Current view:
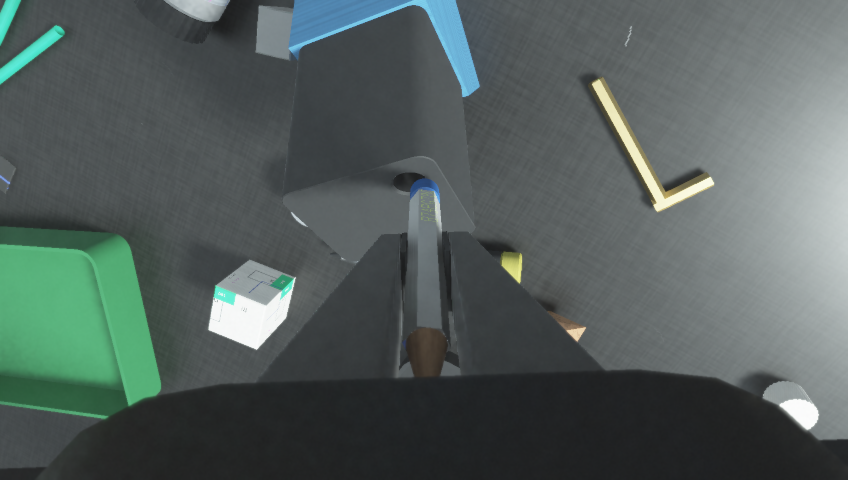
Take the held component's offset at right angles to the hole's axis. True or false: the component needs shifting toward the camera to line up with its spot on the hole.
False
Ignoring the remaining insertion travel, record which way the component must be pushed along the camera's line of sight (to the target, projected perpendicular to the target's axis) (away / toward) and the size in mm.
Away, 1.3 mm
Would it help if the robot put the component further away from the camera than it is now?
Yes
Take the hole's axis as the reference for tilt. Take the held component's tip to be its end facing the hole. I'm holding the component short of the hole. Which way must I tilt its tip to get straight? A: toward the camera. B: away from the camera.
A
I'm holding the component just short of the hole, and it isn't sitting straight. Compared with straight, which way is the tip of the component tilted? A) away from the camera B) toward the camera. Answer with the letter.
A
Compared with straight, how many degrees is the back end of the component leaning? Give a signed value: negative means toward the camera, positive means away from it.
-34°
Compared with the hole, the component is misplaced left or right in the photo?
Right
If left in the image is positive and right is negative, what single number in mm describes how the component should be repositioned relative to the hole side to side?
+4.5 mm
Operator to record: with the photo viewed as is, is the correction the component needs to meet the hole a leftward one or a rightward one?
Leftward
